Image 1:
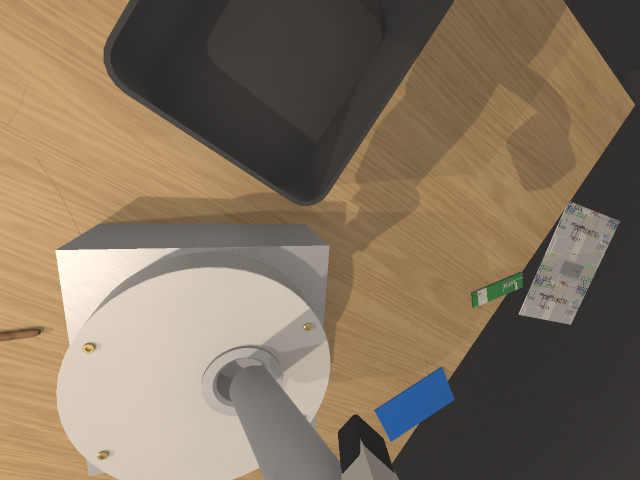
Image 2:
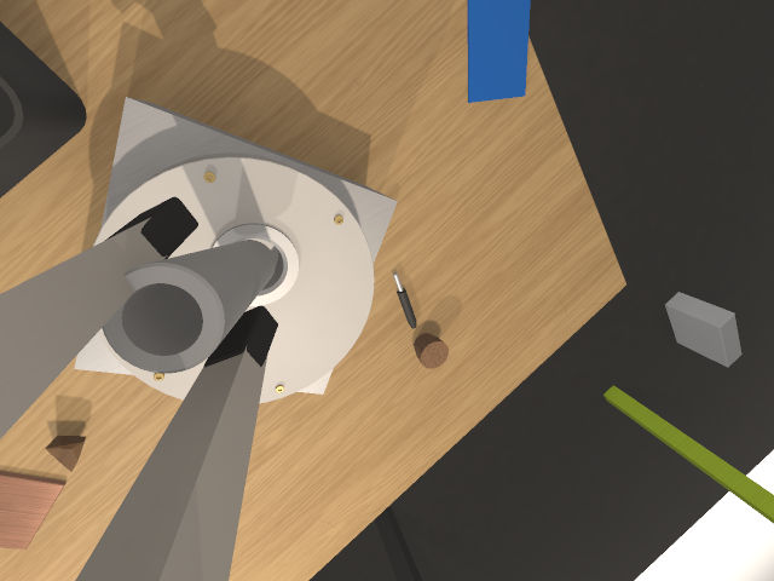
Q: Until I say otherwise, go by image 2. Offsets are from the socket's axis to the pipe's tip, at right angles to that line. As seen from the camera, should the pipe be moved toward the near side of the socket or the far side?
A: far

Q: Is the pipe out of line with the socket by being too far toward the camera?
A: Yes

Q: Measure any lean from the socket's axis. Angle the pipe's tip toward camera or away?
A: toward

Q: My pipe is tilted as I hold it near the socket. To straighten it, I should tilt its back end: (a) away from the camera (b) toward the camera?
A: a

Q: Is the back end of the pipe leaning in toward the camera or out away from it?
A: toward

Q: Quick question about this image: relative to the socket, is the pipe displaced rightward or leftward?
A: It's displaced leftward.

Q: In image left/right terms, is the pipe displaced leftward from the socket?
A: Yes

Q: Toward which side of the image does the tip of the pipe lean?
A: Right

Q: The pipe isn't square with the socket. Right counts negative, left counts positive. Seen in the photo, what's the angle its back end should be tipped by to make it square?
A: -9°

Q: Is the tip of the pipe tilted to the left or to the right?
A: The tip is tilted to the right.
